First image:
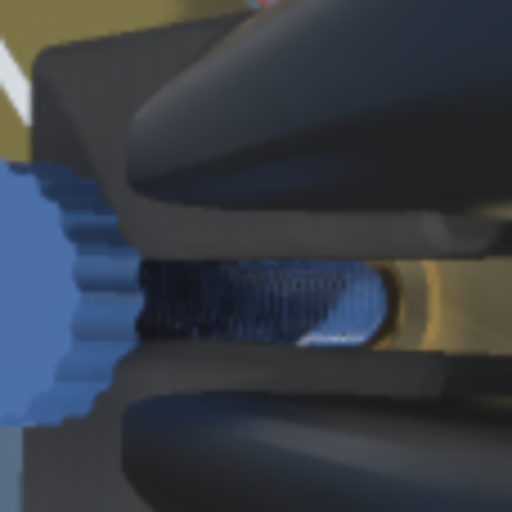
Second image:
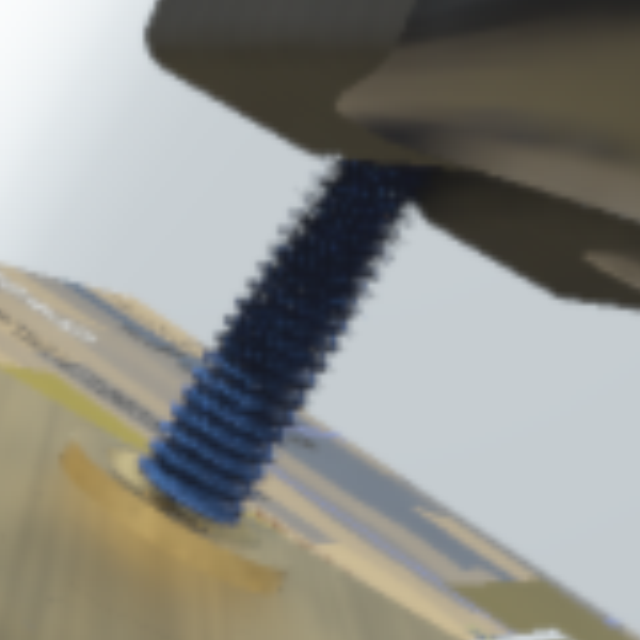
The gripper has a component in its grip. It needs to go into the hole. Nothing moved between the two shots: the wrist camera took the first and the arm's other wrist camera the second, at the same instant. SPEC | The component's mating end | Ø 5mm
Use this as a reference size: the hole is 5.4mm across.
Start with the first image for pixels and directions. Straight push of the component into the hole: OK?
Yes. It's lined up and straight, so guide it straight in.
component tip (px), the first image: (349, 301)
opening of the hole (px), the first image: (349, 301)
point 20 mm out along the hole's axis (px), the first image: (116, 295)
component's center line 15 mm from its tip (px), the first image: (181, 297)
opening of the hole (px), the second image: (183, 497)
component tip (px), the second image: (186, 495)
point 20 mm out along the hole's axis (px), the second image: (436, 72)
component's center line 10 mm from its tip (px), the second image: (313, 281)
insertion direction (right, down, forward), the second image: [-0.51, 0.86, -0.05]
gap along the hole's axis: 0.2 mm
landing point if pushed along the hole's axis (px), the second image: (184, 499)
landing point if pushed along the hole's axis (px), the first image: (350, 301)
